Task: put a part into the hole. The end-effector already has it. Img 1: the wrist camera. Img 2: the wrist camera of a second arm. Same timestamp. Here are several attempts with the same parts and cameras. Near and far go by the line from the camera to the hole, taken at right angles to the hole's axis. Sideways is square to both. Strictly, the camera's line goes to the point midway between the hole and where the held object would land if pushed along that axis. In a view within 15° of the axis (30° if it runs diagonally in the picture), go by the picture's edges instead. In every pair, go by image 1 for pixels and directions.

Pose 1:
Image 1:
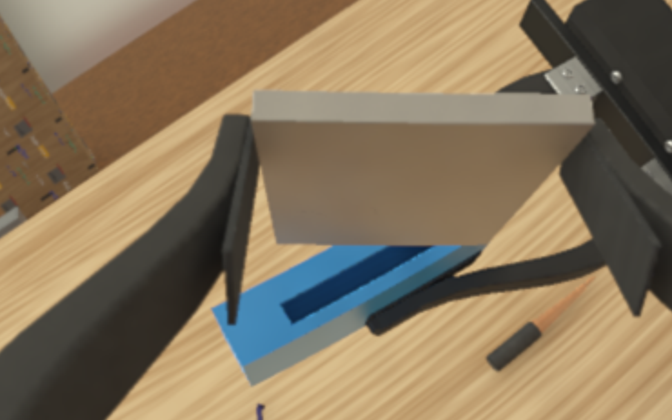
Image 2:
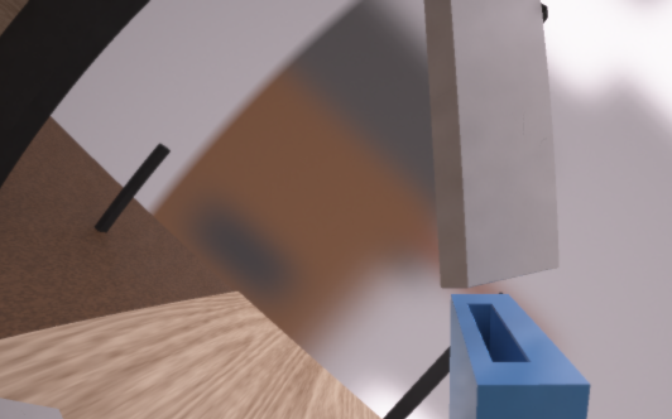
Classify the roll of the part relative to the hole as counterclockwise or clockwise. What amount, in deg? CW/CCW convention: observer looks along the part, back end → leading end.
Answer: Clockwise, 30°

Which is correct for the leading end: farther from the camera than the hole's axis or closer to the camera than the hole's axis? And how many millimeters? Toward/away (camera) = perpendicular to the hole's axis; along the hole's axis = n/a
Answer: Farther, 4.7 mm

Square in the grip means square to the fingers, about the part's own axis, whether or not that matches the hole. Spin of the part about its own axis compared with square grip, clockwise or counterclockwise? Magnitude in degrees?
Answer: 0°

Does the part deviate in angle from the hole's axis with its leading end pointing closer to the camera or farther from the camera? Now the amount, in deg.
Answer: Farther, 5°
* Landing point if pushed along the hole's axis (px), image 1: (377, 249)

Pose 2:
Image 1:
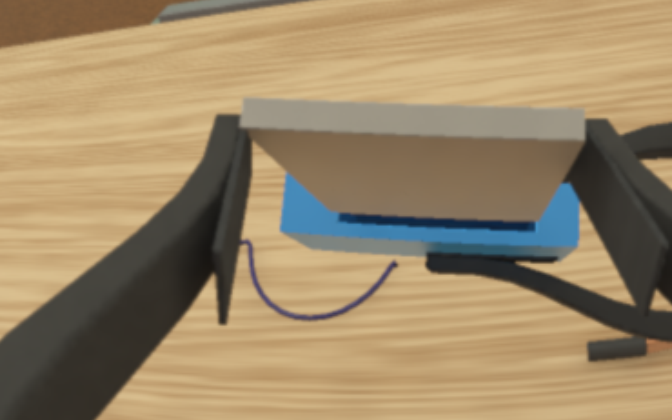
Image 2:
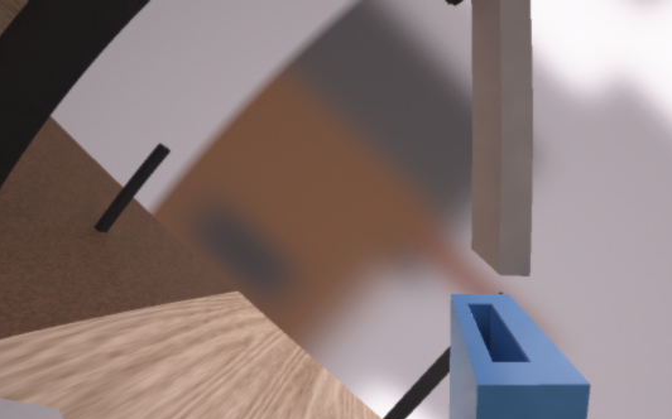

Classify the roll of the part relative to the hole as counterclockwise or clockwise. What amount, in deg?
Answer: 0°

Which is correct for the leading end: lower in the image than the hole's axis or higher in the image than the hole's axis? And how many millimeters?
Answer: Higher, 0.1 mm

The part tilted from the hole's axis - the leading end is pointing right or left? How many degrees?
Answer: 0°

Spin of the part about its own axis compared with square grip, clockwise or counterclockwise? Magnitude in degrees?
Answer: Clockwise, 5°

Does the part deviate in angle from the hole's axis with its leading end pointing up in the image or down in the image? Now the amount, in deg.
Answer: 0°
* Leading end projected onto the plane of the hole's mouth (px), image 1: (437, 216)

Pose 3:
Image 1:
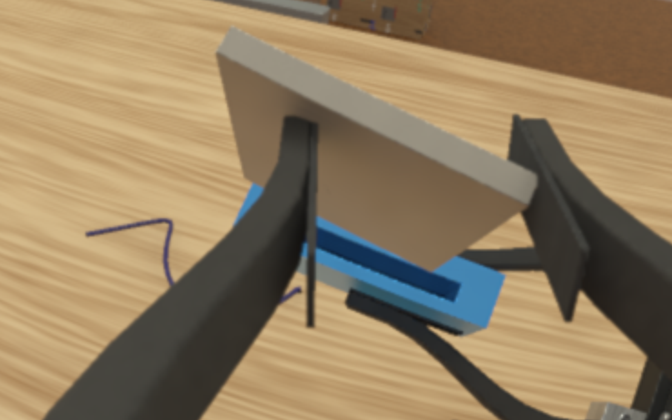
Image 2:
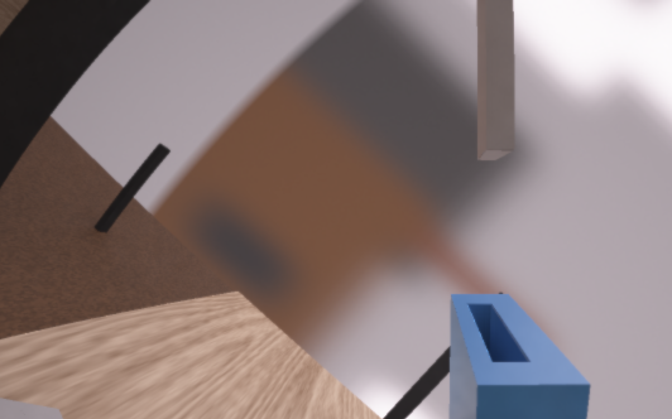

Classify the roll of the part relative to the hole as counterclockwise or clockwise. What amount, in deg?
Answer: Clockwise, 4°

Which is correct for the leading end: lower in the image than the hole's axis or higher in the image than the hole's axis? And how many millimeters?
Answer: Higher, 5.8 mm

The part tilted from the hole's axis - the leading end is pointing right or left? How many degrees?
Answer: Left, 3°

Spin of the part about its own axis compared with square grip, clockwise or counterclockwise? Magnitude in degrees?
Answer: Clockwise, 26°

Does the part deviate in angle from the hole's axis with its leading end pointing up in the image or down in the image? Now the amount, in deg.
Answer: Up, 1°
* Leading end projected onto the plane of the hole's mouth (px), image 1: (339, 243)
